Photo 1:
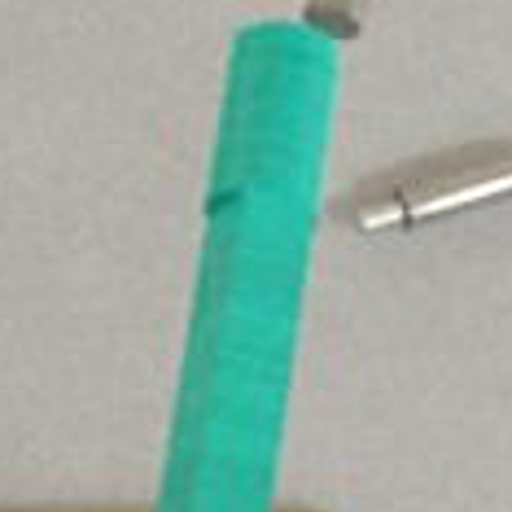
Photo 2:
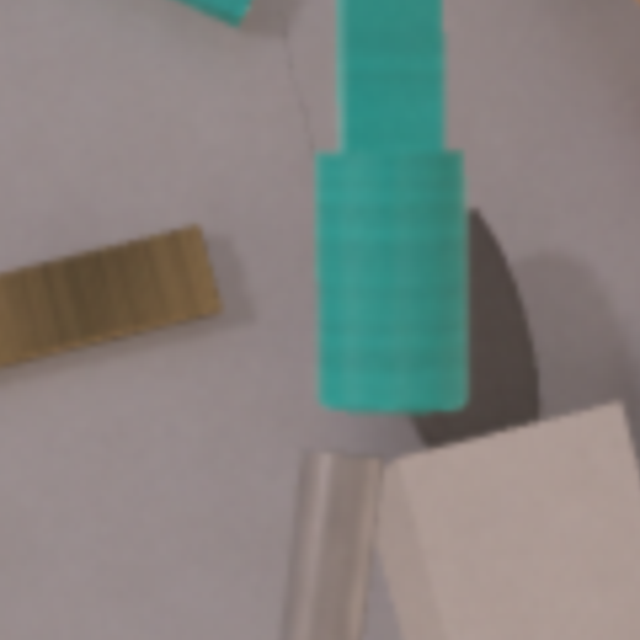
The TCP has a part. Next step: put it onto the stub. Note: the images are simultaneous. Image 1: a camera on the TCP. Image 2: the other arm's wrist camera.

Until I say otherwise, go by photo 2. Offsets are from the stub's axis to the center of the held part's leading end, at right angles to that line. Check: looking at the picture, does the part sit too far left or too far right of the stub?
Too far right

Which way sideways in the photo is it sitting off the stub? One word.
right

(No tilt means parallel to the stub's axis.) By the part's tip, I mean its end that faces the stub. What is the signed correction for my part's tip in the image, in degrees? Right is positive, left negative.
-7°

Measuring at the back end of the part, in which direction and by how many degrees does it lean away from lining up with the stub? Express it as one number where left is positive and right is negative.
+7°

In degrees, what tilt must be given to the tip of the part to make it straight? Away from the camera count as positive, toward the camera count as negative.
-6°

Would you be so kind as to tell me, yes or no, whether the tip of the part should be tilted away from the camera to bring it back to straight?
No

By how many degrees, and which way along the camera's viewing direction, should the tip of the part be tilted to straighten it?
6° toward the camera

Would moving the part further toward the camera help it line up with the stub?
Yes

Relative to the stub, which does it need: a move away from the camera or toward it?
toward
